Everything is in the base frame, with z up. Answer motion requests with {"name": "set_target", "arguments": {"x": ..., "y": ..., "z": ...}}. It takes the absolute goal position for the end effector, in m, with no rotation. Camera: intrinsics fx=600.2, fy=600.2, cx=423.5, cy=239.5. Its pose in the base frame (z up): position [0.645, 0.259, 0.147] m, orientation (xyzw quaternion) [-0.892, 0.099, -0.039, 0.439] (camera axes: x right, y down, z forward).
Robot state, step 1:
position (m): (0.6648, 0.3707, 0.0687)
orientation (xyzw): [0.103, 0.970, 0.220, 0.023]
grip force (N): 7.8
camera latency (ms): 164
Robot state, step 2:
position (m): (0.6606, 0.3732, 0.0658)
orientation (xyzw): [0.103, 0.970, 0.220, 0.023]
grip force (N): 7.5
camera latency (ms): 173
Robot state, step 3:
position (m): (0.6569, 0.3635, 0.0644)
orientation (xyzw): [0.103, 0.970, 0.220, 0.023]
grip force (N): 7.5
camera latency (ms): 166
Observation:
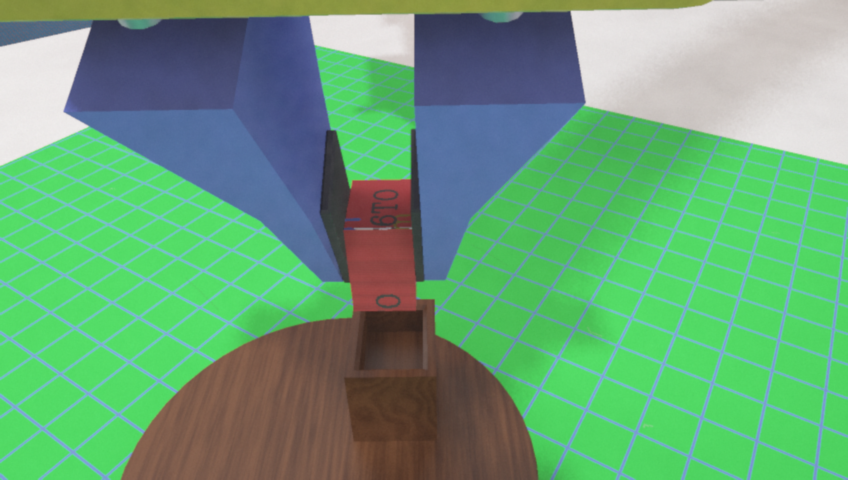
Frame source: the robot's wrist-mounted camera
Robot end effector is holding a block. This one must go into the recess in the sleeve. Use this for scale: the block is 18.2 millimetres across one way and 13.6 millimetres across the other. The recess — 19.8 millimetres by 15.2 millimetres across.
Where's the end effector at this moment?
(0.6569, 0.3635, 0.0644)
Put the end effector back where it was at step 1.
{"name": "set_target", "arguments": {"x": 0.6648, "y": 0.3707, "z": 0.0687}}
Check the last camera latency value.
166 ms
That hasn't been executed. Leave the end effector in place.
{"name": "set_target", "arguments": {"x": 0.6569, "y": 0.3635, "z": 0.0644}}
